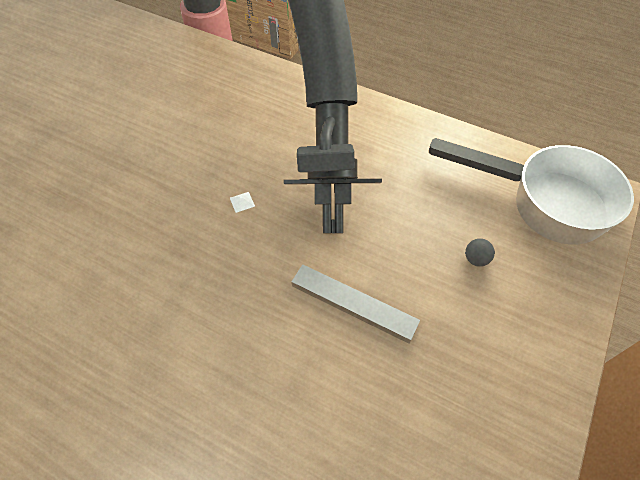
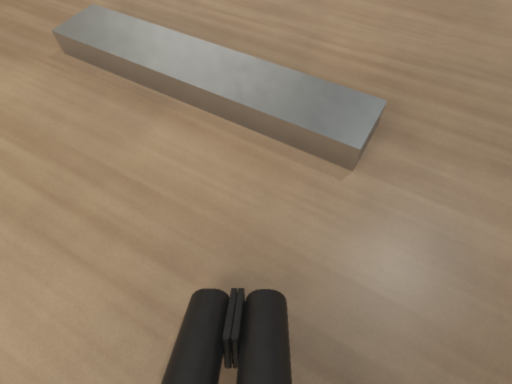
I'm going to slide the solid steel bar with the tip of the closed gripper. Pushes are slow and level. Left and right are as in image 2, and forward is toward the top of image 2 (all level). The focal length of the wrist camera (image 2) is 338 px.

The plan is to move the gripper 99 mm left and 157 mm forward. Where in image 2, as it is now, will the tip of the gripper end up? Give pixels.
(71, 22)

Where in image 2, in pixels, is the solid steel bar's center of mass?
(201, 73)

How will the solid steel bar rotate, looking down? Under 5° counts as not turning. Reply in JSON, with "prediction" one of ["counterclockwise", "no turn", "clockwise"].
{"prediction": "clockwise"}
